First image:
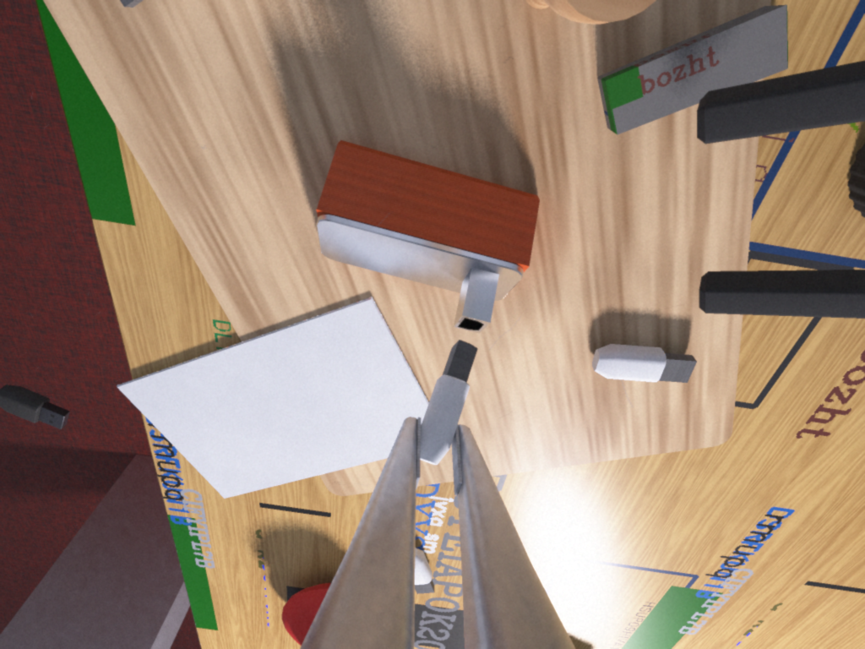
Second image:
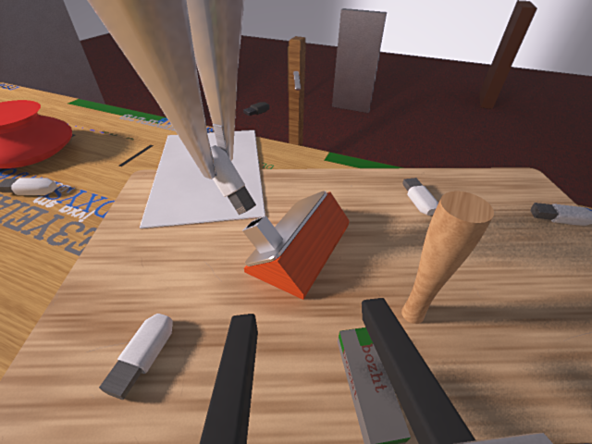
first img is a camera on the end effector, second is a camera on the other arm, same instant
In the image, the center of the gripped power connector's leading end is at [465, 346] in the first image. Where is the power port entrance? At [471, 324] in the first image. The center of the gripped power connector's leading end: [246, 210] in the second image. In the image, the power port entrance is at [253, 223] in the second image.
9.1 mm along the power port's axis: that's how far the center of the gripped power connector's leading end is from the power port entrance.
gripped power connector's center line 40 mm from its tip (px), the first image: [428, 454]
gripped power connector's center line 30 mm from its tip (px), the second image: [220, 167]
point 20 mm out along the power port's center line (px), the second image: [234, 197]
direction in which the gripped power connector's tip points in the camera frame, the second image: [0.49, 0.84, 0.21]
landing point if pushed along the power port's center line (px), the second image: [255, 222]
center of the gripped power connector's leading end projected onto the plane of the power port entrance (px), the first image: [469, 323]

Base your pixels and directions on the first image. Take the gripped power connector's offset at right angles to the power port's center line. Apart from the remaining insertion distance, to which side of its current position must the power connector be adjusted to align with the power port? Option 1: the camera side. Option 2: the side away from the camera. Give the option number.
2

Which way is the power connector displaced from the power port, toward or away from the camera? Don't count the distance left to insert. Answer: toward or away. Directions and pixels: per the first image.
toward

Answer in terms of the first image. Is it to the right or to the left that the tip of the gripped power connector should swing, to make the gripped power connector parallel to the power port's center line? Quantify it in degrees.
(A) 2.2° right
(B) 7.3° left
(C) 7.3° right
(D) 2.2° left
B

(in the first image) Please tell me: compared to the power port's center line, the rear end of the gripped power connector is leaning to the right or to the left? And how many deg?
left, 7.3°

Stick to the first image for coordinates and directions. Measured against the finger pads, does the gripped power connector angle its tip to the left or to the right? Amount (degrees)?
right, 11.7°
